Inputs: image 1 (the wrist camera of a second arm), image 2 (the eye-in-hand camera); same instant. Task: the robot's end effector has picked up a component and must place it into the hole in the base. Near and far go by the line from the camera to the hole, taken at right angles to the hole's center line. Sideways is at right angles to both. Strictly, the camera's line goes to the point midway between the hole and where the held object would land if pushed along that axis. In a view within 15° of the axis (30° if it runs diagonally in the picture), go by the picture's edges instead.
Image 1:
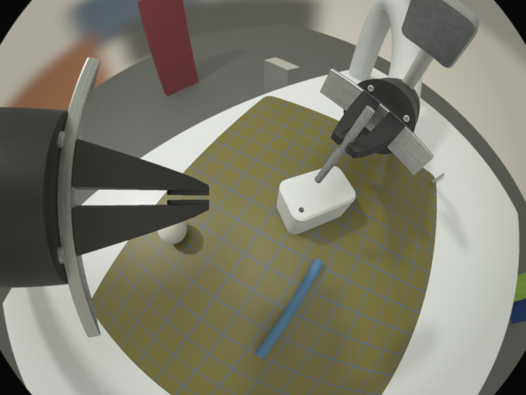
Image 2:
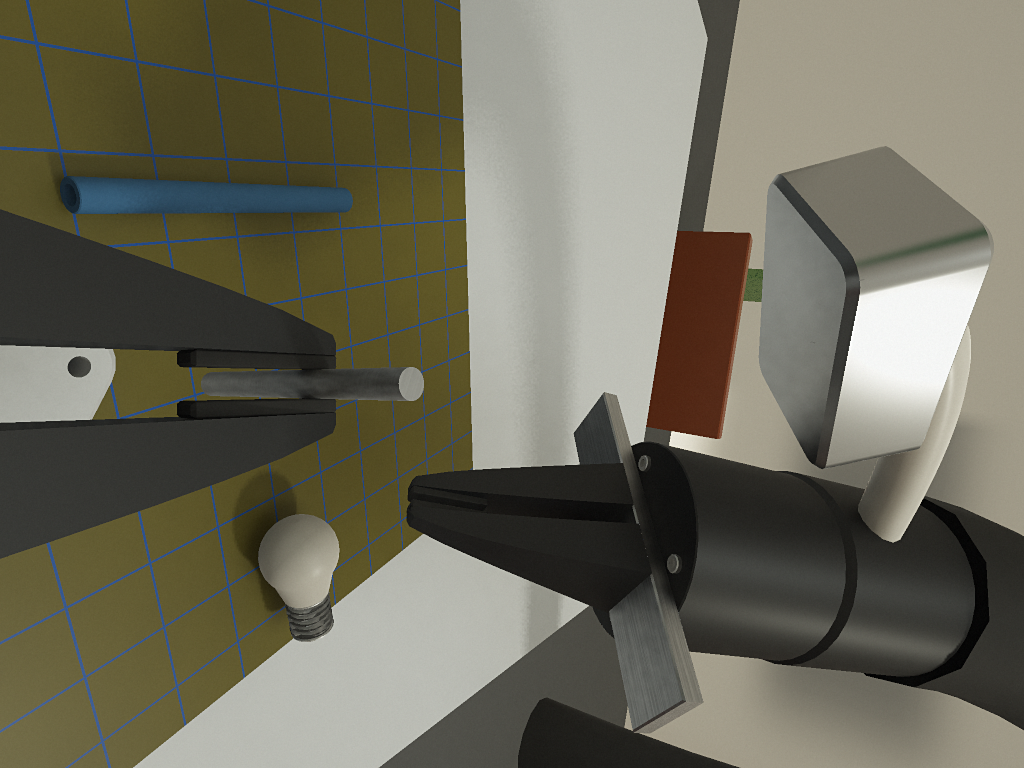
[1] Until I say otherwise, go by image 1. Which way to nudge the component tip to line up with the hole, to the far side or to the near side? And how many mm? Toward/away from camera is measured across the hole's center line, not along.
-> Far side, 0.7 mm
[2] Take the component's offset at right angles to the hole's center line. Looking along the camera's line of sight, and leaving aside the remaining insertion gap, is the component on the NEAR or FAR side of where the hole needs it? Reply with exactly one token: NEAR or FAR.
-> NEAR
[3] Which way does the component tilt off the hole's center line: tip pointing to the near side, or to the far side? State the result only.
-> Near side
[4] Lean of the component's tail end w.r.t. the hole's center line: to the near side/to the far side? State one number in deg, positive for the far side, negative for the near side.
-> 8
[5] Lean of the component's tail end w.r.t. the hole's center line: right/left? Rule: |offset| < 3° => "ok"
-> Right
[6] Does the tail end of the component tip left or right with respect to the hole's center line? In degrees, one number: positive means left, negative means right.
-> -11
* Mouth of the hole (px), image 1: (301, 209)
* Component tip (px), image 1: (317, 180)
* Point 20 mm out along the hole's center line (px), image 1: (306, 197)
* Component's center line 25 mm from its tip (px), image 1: (339, 152)
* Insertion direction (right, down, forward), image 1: [0.00, 0.49, 0.87]
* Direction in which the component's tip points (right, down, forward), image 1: [-0.23, 0.50, 0.84]
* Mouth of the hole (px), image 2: (79, 366)
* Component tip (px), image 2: (213, 384)
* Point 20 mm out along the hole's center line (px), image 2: (133, 379)
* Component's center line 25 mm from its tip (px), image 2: (288, 384)
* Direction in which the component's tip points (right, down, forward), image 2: [-0.79, 0.00, 0.61]
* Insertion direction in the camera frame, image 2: [-0.88, -0.14, 0.45]
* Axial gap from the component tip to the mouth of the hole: 44.6 mm
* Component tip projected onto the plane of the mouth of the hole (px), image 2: (79, 355)
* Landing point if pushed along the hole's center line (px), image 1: (303, 211)
